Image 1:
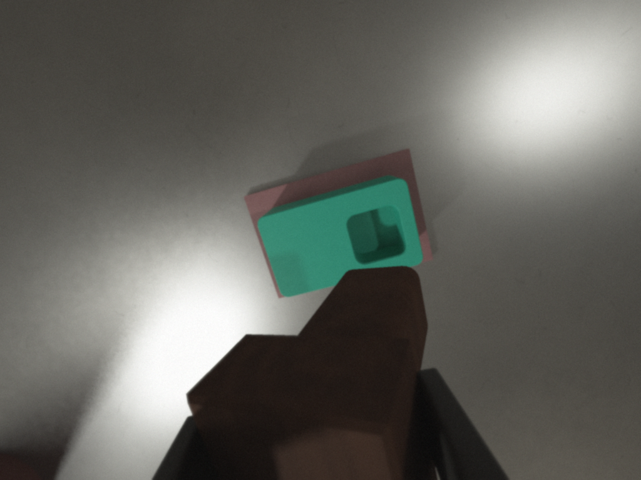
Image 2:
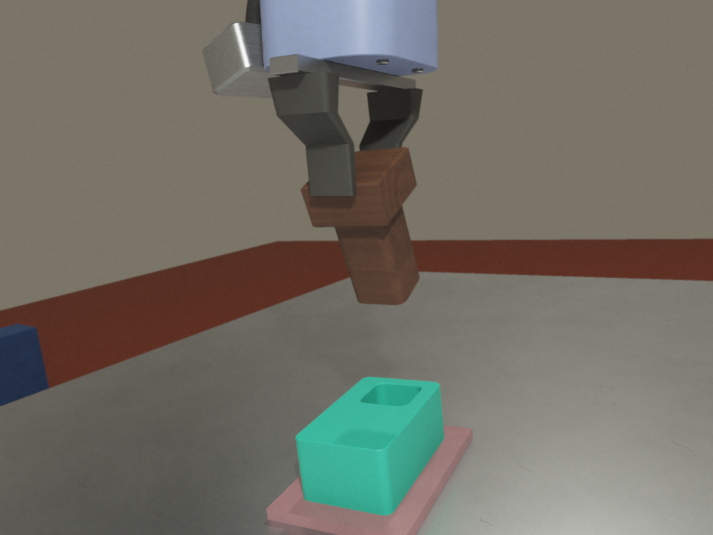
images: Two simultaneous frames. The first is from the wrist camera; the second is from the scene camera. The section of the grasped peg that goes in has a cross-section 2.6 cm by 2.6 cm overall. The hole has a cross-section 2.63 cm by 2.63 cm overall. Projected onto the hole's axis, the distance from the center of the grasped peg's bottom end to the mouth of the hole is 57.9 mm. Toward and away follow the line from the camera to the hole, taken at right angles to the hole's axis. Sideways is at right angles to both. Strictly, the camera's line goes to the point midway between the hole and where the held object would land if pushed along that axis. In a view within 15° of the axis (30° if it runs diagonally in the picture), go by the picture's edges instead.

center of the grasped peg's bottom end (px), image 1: [383, 302]
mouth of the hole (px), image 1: [377, 235]
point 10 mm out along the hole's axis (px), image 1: [379, 240]
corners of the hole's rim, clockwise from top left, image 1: [345, 217], [396, 203], [408, 252], [358, 265]
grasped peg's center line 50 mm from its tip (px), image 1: [330, 427]
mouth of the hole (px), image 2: [391, 393]
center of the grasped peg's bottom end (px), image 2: [388, 288]
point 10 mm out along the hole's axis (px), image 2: [389, 375]
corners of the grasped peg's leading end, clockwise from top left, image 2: [375, 272], [422, 274], [403, 305], [354, 303]
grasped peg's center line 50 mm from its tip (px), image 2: [363, 196]
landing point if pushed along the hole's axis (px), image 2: [399, 400]
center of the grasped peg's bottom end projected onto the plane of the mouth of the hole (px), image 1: [366, 253]
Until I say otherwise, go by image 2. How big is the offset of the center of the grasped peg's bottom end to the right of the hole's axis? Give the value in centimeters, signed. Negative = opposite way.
0.4
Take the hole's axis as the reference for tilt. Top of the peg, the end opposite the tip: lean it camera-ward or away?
Away
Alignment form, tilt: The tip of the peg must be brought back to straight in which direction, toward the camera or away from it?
The tip must be brought back 20° toward the camera.
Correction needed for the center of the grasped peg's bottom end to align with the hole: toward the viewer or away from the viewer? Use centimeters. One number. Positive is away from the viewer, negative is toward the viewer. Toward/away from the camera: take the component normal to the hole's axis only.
1.0
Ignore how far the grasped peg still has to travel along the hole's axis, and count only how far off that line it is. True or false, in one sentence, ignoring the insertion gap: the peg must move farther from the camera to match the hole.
True, it must move farther from the camera.
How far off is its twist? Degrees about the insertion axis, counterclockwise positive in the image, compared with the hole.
-2
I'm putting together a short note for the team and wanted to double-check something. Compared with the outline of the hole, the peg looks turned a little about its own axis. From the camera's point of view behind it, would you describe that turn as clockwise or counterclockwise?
Clockwise
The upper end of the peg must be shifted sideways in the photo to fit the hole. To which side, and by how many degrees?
Right, 9°
